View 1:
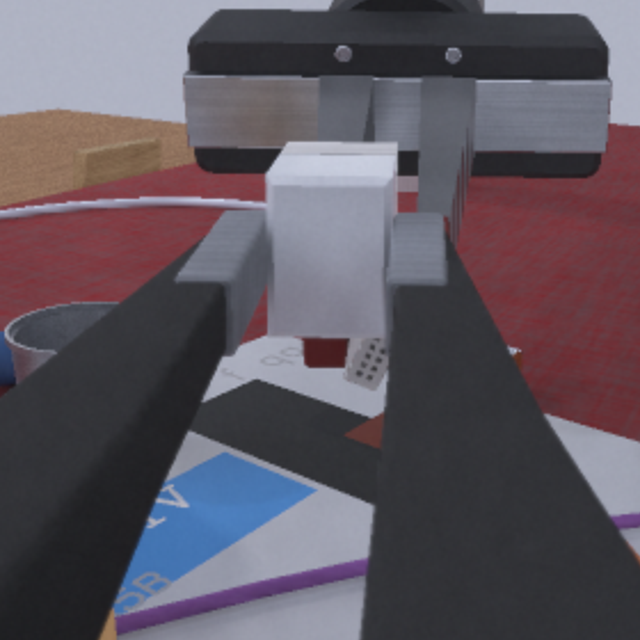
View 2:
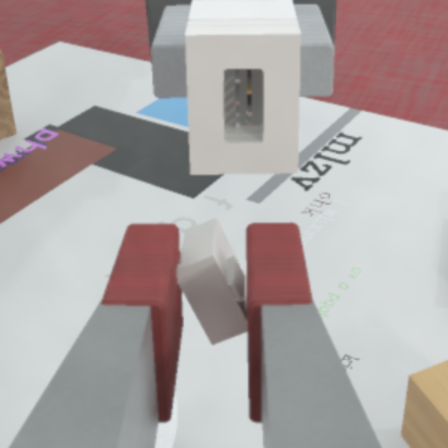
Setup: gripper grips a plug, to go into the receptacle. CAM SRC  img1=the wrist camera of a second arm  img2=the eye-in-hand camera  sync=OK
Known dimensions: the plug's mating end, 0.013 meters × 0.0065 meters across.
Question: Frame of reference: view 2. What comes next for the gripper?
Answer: Tilt the plug's back end 8 degrees away from the camera, pivoting on its leading end. Turn it 24 degrees clockwise, as seen from its back end. Move the plug 4.4 mm right and 27.5 mm towards the camera. Then guide it straight in.
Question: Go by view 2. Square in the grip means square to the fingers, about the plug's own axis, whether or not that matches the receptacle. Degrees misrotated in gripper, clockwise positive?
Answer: -24°
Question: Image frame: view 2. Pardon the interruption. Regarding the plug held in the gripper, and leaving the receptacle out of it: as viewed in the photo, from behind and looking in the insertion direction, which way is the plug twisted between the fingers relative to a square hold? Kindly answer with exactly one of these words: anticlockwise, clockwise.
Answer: anticlockwise
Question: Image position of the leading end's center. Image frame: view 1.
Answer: [373, 358]
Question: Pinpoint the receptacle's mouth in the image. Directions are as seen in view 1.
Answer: [342, 213]
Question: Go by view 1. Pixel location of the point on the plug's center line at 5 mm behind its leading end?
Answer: [374, 342]
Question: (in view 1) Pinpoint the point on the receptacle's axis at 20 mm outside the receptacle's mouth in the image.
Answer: [351, 183]
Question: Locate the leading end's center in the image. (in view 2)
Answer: [215, 254]
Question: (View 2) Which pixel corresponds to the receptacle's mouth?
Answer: [243, 106]
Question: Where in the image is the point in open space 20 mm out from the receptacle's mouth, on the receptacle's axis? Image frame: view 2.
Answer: [244, 159]
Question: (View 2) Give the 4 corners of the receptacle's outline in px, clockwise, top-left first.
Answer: [222, 69], [264, 68], [263, 142], [224, 143]
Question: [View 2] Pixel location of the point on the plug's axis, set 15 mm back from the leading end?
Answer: [213, 292]
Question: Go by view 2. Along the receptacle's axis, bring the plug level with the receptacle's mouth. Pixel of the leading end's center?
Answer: [215, 247]
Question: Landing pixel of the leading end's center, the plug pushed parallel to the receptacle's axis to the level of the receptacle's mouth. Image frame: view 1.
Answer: [372, 363]
